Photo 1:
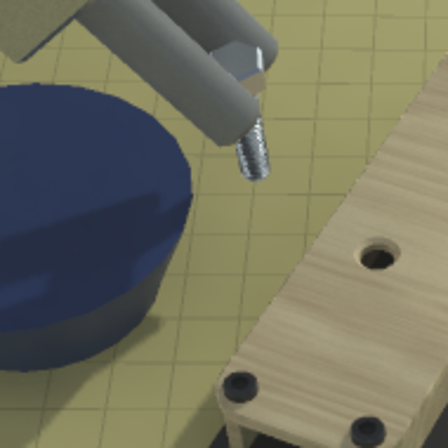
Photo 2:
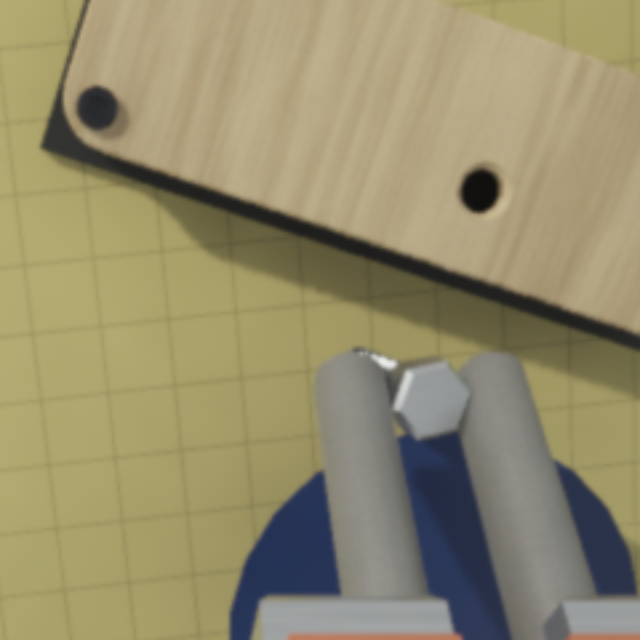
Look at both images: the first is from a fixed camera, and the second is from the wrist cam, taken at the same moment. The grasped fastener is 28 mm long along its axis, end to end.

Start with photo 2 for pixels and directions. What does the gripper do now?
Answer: Swing the grasped fastener's rear end 4° toward the viewer, pivoting on its tip. Shift the grasped fastener 30 mm toward the top of the picture and 12 mm away from the viewer. Then slide it straight in.
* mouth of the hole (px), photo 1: (377, 253)
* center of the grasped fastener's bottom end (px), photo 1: (255, 171)
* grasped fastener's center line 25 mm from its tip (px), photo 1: (237, 72)
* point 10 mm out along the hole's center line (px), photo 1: (374, 213)
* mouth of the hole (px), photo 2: (484, 191)
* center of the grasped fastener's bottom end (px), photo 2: (357, 365)
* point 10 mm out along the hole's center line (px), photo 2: (513, 190)
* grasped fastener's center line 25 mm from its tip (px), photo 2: (424, 397)
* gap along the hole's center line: 1 mm
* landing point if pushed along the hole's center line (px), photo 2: (356, 364)
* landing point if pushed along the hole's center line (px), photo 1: (256, 174)
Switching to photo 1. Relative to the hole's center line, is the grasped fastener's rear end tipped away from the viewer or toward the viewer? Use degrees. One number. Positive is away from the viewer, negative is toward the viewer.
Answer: -4
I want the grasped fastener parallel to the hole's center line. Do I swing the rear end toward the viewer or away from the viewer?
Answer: away
